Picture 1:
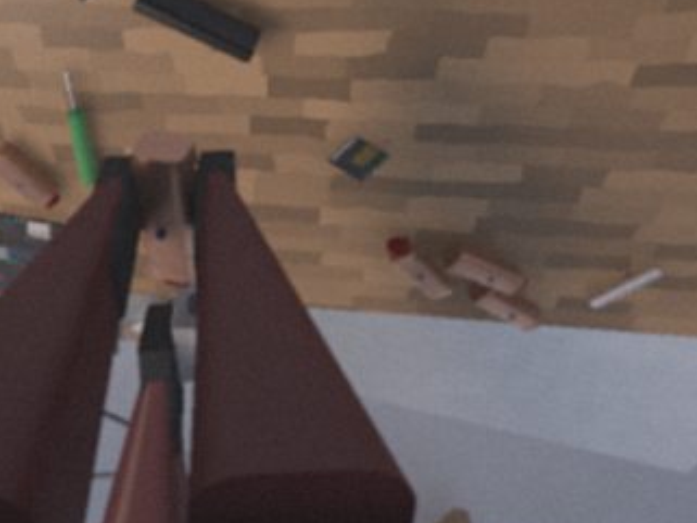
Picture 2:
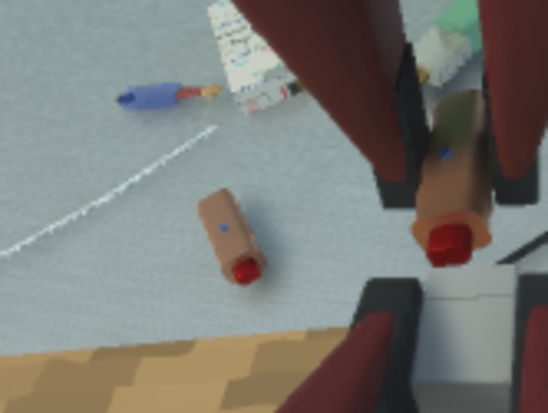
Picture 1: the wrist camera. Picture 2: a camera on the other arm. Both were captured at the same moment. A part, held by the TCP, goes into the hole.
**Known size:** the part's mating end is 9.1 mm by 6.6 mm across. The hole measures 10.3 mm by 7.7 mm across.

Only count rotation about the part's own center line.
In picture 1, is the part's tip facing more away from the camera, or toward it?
Away
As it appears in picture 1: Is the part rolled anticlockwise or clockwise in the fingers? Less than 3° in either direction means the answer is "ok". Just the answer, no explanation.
Clockwise
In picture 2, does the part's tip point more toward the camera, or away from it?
Toward
